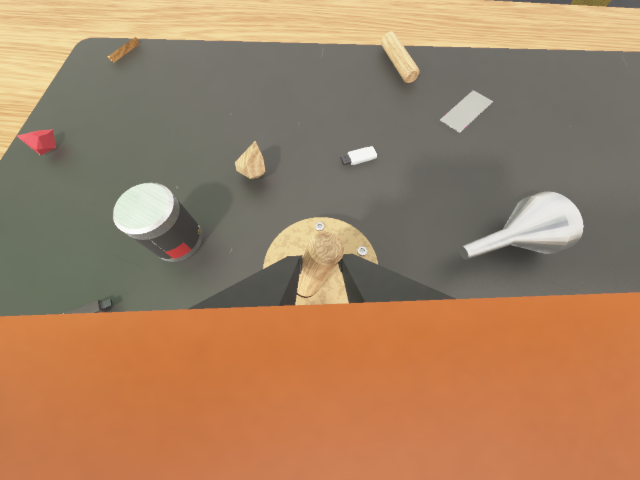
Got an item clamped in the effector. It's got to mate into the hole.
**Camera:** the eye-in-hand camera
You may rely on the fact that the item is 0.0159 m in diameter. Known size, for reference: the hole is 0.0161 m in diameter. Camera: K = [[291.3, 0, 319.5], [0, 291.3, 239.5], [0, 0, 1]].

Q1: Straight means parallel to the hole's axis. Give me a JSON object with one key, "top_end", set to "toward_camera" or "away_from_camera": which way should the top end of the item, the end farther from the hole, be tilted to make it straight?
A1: {"top_end": "away_from_camera"}

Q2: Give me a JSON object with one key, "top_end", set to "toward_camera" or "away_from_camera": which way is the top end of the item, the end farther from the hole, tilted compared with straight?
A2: {"top_end": "toward_camera"}

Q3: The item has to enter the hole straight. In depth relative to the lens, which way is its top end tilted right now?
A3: Toward the lens

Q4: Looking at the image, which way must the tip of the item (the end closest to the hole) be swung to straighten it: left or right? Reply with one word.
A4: right
